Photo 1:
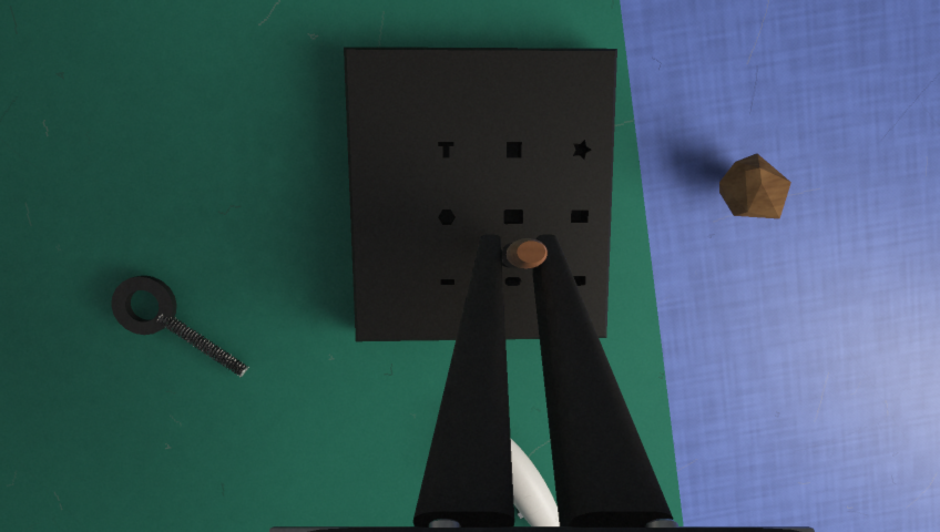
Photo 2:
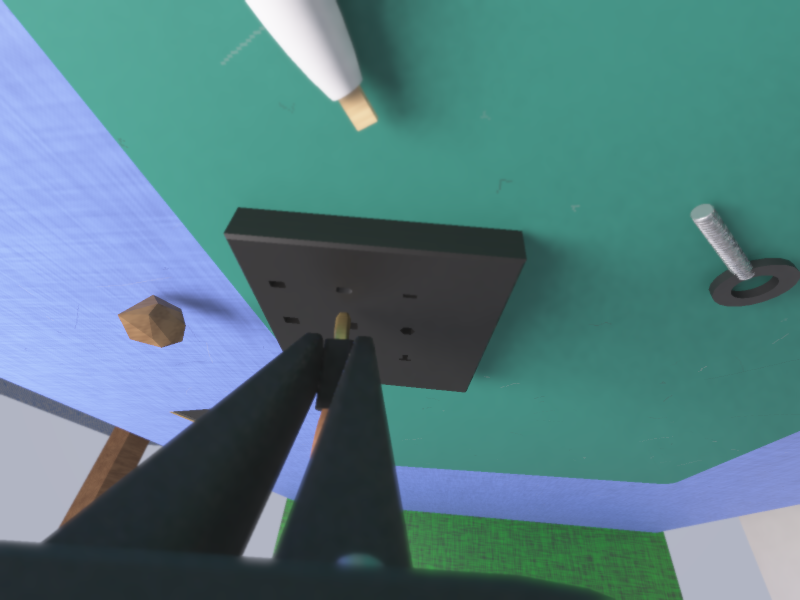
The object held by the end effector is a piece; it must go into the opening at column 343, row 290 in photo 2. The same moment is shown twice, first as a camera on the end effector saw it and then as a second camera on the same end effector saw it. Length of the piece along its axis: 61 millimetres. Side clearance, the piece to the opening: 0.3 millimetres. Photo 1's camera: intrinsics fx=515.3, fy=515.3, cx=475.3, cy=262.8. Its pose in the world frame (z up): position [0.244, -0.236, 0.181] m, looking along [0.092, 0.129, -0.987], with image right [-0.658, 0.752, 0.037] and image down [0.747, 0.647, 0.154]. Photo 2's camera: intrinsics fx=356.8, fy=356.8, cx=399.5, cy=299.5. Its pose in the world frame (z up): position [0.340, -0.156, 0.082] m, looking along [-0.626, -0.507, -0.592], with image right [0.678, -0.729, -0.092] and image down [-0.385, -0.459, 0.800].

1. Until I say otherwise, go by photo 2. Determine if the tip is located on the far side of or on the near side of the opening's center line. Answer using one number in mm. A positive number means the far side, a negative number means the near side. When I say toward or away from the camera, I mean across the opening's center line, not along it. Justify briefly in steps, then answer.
Photo 2: tip at (344, 313), opening at (343, 290)
Photo 1: tip at (514, 257), opening at (513, 281)
Let g be the gap along the axis, d the offset away from photo 2's camera, and s the offset to the right in photo 2
s ≈ 2.0 mm
In photo 2 it looks 7.5 mm out along the axis: 0.81 g + 0.59 d - 0.01 s = 7.5
In photo 1 it looks -6.5 mm out along the axis: 0.22 g - 0.71 d - 0.67 s = -6.5
Solving: g = 3.3 mm, d = 8.3 mm
=> 8.3
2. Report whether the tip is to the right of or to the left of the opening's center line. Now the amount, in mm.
2.0 mm right
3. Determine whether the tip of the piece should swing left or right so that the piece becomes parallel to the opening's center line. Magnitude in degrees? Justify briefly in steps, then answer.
Tip at (344, 313)
20 mm back along its center line: (337, 371)
If it were straight, that would be at (332, 367)
The difference has a component of 5.8 px right
At about 3.26 px/mm, that's 5.8 / 3.26 = 1.8 mm
Its tail end leans asin(1.8 / 20) = 5° that way, so its tip points left
=> 5 degrees right
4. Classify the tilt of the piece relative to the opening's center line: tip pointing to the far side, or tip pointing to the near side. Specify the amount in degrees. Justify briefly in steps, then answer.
If it were straight, the piece would be seen about 57° from end-on
It's seen about 66° from end-on
Its tail end leans 66 - 57 = 9° to the far side, so its tip points to the near side
=> 9 degrees to the near side
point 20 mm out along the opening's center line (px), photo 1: (520, 294)
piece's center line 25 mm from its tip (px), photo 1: (519, 255)
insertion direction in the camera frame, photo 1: [-0.04, -0.15, 0.99]
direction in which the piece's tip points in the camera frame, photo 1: [0.02, 0.01, 1.00]
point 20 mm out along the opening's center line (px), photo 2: (330, 344)
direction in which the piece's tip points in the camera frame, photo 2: [0.04, -0.89, 0.46]
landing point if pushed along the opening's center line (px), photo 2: (345, 305)
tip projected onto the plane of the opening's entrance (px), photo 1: (513, 256)
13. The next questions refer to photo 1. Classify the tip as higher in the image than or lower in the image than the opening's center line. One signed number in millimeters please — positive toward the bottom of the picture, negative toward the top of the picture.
-8.5
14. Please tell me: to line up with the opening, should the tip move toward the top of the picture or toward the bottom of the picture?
down
